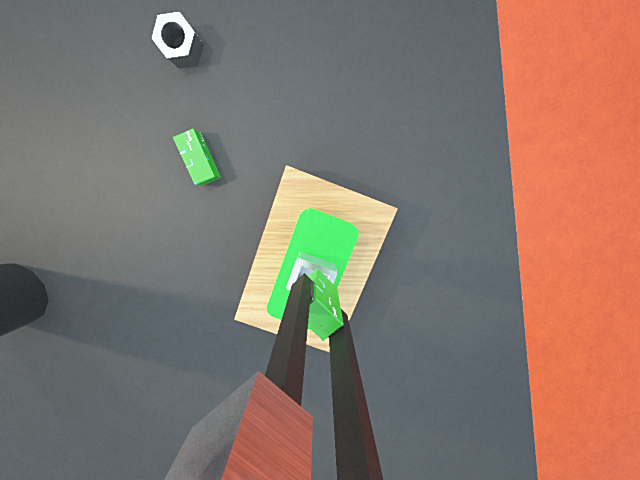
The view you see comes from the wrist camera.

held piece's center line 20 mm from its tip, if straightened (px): (319, 296)
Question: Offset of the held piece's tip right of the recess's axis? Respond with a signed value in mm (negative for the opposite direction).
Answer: 6.2
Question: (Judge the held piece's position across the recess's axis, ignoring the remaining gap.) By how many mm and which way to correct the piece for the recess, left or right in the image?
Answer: 6.2 mm left
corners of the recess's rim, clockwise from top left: (301, 266), (328, 276), (321, 294), (294, 285)
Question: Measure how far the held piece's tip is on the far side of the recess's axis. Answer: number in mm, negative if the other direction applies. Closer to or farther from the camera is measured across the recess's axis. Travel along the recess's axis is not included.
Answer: -2.1
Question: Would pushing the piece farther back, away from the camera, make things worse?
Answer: No
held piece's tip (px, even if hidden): (319, 284)
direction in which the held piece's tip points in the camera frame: [0.00, -0.22, 0.98]
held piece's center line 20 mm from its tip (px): (319, 297)
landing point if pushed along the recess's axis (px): (319, 278)
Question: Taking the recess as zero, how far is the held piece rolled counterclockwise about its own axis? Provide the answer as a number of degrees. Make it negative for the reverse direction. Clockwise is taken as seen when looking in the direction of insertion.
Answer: -26
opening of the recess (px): (311, 280)
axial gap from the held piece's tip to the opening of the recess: 11.9 mm
